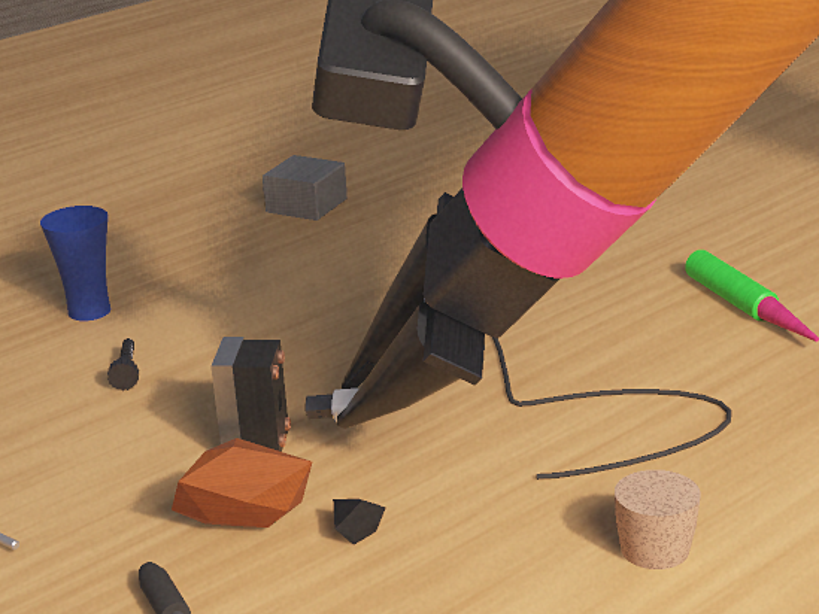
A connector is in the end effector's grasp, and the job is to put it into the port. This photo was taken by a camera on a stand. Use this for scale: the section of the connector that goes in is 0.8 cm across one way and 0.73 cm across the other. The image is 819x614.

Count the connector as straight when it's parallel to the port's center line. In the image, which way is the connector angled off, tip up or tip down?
Tip down
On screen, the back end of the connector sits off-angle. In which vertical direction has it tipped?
Up
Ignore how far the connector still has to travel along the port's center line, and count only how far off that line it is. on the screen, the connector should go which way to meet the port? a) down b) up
b
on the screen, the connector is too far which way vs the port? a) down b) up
a
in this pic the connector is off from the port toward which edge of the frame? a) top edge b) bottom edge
b
